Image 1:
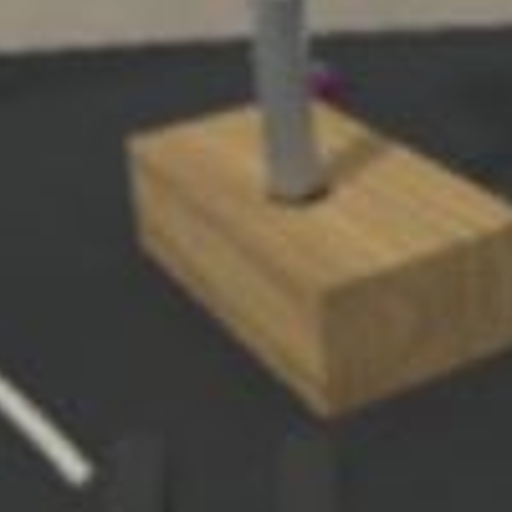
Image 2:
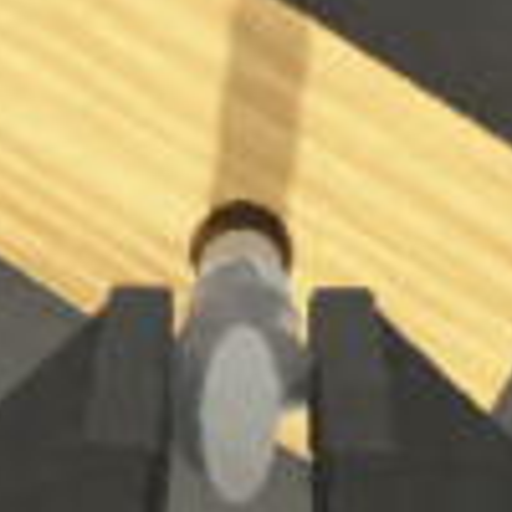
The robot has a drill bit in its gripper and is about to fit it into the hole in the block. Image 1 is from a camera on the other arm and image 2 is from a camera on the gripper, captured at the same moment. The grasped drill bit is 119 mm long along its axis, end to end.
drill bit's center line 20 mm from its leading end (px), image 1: (287, 116)
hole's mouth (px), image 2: (241, 253)
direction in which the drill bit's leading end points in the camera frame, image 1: [0.11, 0.92, 0.38]
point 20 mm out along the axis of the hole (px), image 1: (293, 119)
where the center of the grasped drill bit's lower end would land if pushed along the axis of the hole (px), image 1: (294, 197)
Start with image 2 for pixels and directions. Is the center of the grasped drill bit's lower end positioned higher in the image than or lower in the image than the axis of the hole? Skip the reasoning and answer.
lower
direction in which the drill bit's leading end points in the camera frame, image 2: [0.03, 0.13, 0.99]
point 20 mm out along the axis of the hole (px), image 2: (243, 263)
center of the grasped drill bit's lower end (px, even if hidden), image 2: (241, 270)
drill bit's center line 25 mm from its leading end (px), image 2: (241, 287)
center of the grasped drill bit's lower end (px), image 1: (293, 190)
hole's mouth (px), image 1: (299, 193)
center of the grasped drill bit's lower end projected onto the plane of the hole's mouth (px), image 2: (241, 270)
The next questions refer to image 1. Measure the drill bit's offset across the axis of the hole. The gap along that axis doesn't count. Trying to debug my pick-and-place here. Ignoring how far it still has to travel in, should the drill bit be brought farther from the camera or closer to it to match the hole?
Farther
